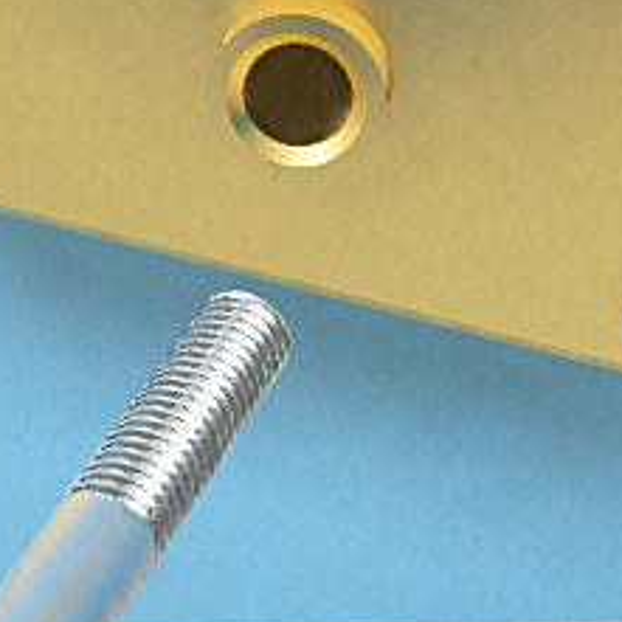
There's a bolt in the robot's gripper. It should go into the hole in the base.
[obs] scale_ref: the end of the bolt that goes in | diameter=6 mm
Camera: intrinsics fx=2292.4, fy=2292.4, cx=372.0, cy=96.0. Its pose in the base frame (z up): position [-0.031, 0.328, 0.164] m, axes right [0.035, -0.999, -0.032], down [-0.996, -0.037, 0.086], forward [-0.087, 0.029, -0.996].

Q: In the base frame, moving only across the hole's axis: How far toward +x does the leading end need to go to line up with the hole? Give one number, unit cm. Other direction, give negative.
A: +0.61

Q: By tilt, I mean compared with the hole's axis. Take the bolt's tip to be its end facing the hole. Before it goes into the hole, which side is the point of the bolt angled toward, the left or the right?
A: It's angled toward the right.

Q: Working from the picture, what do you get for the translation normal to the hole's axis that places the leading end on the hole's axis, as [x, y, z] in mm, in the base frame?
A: [6.1, 0.0, 1.7]

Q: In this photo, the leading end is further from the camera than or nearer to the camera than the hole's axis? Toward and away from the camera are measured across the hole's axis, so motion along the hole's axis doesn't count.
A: Further

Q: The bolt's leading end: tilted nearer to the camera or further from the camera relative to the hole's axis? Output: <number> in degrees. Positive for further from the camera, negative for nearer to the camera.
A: -12.2

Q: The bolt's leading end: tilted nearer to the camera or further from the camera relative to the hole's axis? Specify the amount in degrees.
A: Nearer, 12.2°
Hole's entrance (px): (295, 100)
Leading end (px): (246, 332)
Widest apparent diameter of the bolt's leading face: 99 px
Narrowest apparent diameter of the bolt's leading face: 76 px
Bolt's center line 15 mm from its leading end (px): (140, 485)
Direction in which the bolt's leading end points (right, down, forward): [0.33, -0.45, 0.83]
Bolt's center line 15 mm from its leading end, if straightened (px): (203, 459)
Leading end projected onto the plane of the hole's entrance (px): (294, 189)
